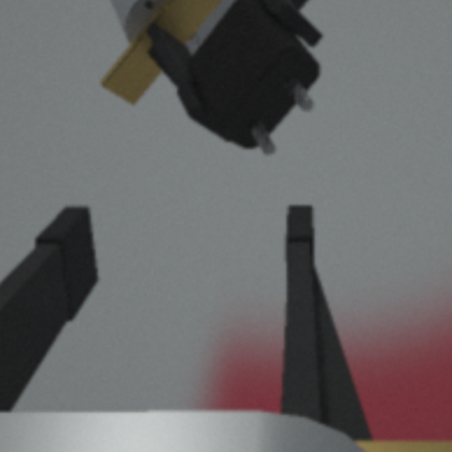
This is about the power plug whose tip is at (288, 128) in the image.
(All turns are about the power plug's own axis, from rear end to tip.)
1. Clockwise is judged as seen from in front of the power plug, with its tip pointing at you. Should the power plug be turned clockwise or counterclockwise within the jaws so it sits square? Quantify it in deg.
clockwise, 4°
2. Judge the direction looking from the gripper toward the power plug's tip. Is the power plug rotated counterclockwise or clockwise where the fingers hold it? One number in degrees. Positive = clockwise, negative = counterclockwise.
4
